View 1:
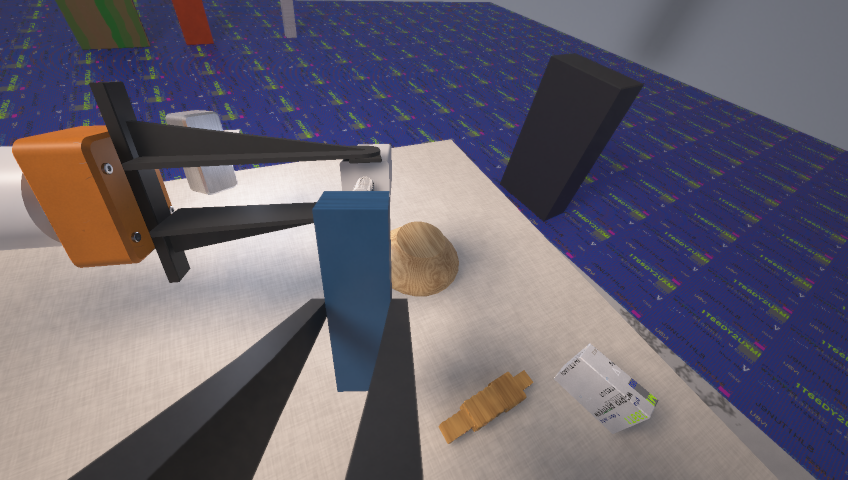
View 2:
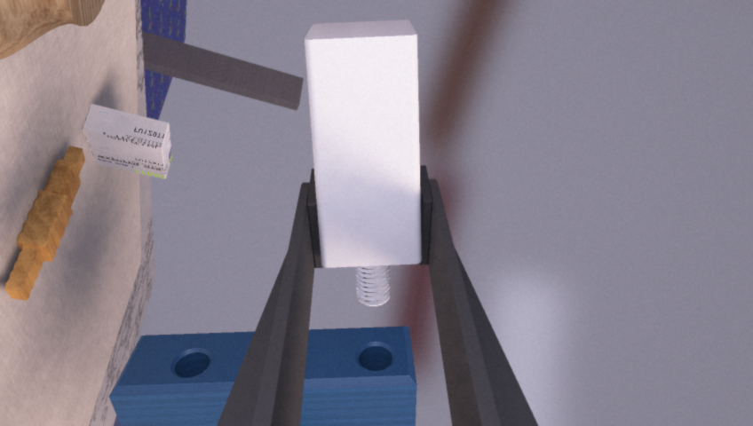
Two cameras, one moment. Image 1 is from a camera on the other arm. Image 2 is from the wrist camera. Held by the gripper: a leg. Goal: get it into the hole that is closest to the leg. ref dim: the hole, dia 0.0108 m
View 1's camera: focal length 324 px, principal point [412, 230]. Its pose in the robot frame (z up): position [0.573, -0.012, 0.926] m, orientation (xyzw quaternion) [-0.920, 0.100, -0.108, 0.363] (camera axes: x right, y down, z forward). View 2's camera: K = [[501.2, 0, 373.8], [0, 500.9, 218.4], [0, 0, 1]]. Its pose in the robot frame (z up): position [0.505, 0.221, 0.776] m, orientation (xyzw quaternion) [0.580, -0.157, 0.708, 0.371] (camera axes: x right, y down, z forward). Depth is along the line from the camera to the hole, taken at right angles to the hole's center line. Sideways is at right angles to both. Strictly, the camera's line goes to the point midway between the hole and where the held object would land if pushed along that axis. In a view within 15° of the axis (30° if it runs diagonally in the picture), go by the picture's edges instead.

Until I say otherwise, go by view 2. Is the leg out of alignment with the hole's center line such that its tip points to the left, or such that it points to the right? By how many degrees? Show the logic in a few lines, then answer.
Tip at [373, 296]
50 mm back along its center line: [365, 135]
If it were straight, that would be at [369, 136]
The difference has a component of 3.8 px to the left
At about 4.04 px/mm, that's 3.8 / 4.04 = 0.9 mm
Its rear end leans asin(0.9 / 50) = 1° that way, so its tip points to the right
=> 1° right
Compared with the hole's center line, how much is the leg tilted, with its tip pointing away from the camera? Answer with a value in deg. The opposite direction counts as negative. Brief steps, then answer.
If it were straight, the leg would be seen about 51° from end-on
It's seen about 52° from end-on
Its rear end leans 52 - 51 = 1° further from the camera, so its tip points nearer to the camera
=> -1
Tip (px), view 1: [360, 197]
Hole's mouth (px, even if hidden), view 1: [353, 216]
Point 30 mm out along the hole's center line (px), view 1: [361, 192]
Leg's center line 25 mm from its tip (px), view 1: [366, 182]
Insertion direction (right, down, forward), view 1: [0.03, 0.44, -0.90]
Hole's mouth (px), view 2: [375, 355]
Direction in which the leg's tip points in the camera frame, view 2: [0.04, 0.87, 0.48]
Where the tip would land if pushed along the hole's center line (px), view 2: [375, 355]
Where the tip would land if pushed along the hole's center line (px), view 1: [354, 217]
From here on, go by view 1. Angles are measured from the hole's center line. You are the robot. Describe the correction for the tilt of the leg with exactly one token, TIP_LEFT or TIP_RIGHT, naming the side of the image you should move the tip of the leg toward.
TIP_RIGHT
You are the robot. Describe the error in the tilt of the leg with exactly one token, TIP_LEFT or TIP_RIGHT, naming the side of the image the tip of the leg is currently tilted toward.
TIP_LEFT
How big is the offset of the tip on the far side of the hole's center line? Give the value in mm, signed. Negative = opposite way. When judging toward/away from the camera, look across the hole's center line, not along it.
0.1
